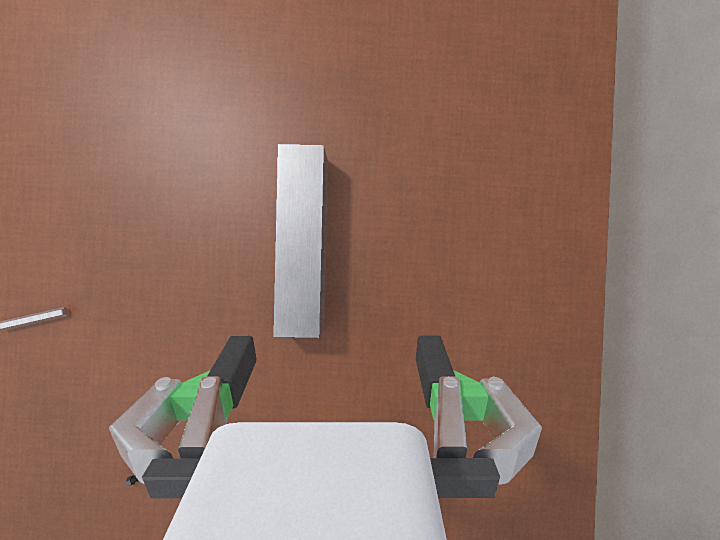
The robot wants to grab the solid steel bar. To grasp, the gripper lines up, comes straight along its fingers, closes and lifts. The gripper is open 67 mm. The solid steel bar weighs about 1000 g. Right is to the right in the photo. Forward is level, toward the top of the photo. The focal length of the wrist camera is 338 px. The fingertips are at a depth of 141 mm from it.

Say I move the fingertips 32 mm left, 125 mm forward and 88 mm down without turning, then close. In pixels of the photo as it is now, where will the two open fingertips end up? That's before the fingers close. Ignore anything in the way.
(247, 133) and (346, 133)

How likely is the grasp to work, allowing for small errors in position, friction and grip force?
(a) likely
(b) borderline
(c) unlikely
c
